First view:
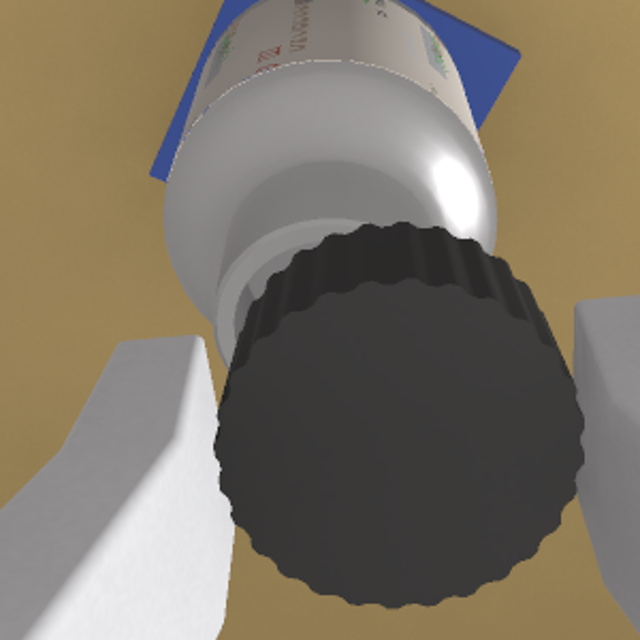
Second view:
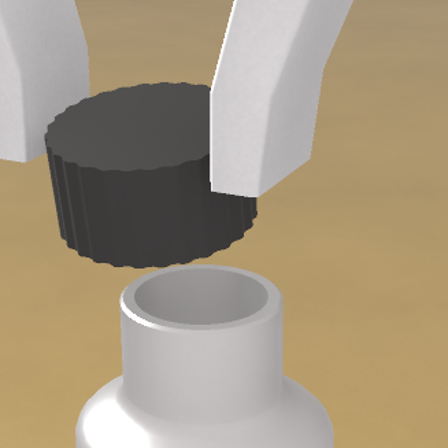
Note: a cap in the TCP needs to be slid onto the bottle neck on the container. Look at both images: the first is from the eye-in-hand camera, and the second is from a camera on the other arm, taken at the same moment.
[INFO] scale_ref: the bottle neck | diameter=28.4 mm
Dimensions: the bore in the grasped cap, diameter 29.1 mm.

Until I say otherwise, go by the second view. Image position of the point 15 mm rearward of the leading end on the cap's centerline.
(148, 137)
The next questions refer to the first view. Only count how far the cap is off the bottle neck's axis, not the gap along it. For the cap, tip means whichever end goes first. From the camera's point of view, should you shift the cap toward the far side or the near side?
The far side
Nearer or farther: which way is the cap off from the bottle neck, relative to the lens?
Nearer
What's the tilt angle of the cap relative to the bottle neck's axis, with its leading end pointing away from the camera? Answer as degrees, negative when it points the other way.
10
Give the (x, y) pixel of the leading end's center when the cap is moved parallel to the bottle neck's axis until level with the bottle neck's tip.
(389, 306)
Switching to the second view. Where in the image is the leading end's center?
(157, 215)
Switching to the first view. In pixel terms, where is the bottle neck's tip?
(332, 328)
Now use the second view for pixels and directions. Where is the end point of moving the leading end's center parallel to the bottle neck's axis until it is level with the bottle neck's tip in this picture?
(159, 292)
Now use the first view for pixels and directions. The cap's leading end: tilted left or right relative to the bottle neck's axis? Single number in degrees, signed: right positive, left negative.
1
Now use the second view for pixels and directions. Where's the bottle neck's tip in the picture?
(200, 295)
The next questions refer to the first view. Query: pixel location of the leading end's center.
(395, 375)
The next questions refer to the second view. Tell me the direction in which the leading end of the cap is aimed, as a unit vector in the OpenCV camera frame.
[0.13, 0.88, 0.46]
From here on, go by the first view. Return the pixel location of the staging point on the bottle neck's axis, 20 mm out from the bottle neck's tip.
(332, 429)
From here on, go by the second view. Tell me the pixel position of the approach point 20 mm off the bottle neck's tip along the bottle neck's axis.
(199, 187)
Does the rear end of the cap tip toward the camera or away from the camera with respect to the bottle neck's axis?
toward
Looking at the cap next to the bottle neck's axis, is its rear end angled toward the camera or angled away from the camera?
toward
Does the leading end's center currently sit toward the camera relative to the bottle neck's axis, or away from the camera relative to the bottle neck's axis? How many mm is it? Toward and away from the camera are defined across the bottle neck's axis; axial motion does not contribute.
away, 1.3 mm
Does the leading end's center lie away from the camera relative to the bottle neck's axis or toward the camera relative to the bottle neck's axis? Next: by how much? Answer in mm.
away, 1.3 mm
